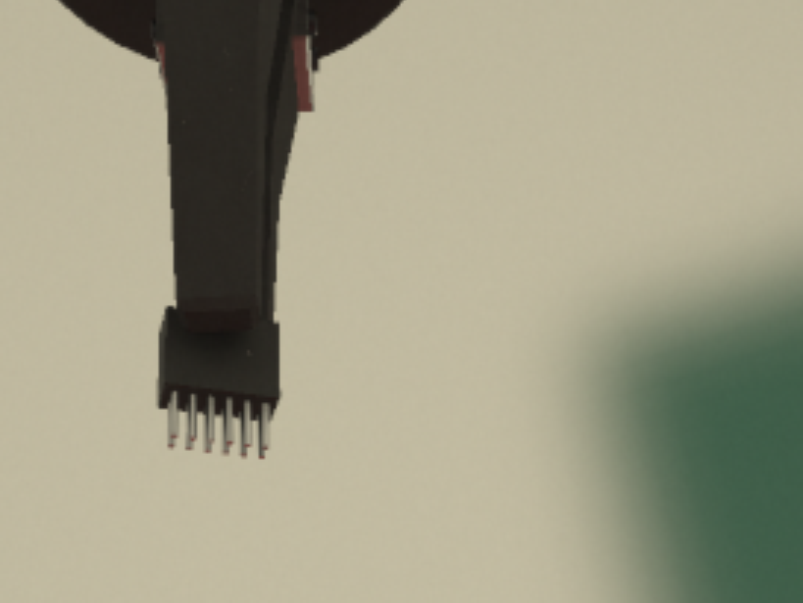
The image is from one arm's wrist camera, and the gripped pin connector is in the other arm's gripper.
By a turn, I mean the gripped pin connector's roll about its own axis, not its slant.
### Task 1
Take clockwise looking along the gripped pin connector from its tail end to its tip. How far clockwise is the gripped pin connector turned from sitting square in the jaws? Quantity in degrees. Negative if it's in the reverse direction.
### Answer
-18

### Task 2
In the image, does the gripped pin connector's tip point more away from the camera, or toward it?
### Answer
toward

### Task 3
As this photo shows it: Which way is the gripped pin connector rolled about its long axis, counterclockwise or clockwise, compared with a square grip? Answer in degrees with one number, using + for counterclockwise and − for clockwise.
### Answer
-18

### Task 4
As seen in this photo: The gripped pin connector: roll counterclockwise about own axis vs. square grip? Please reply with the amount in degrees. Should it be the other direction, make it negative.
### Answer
-18
